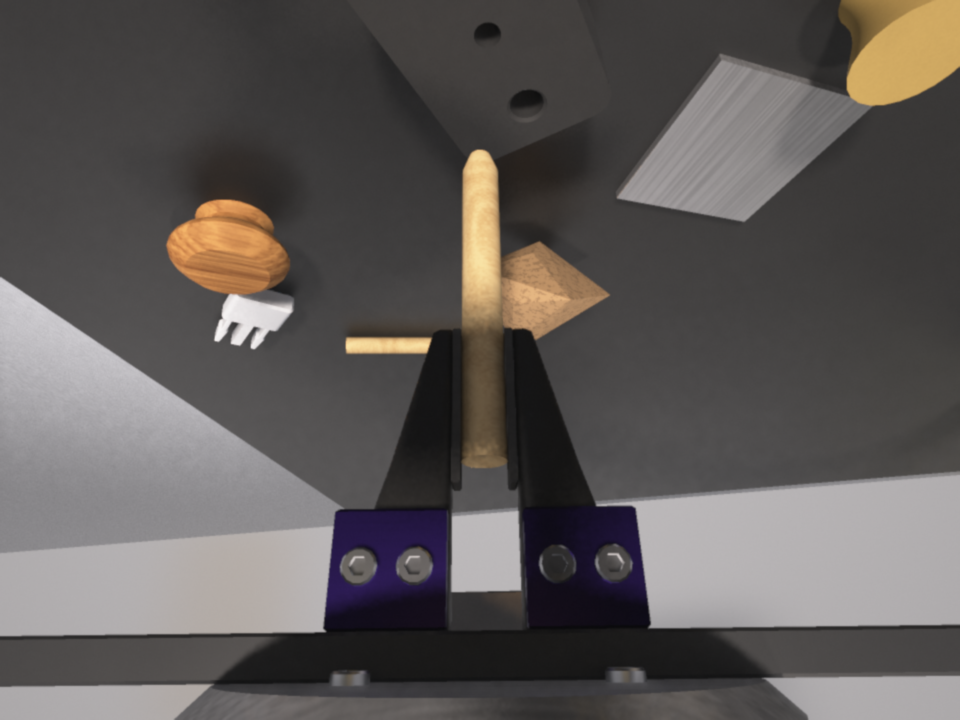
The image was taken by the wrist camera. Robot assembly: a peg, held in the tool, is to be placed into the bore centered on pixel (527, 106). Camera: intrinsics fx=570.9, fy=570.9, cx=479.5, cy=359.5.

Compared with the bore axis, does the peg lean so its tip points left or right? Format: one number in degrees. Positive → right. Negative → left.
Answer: 3
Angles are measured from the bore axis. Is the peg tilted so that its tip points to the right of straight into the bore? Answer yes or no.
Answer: yes
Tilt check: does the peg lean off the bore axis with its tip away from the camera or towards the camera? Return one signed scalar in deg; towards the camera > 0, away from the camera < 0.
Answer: -2
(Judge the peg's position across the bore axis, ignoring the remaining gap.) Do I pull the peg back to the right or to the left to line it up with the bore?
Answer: right
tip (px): (480, 158)
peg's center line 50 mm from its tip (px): (482, 353)
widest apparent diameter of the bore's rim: 35 px
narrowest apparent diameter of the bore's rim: 28 px
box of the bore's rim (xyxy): [510, 91, 544, 120]
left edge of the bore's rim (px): (510, 109)
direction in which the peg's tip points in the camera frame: [-0.01, -0.89, 0.45]
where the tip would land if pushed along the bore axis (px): (475, 112)
